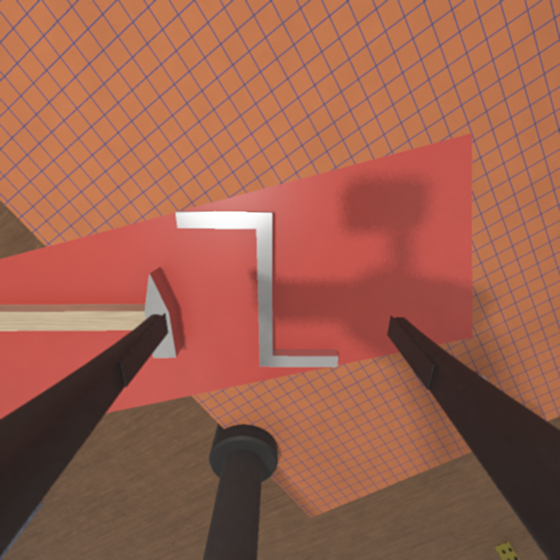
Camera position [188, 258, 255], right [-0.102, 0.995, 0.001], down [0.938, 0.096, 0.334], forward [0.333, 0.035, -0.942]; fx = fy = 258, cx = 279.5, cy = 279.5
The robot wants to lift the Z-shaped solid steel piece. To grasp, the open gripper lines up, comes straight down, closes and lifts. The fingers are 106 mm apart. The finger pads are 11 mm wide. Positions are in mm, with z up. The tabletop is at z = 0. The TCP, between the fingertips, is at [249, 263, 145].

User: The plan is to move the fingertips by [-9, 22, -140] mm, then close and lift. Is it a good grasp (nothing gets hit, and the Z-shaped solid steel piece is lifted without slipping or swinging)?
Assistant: No.
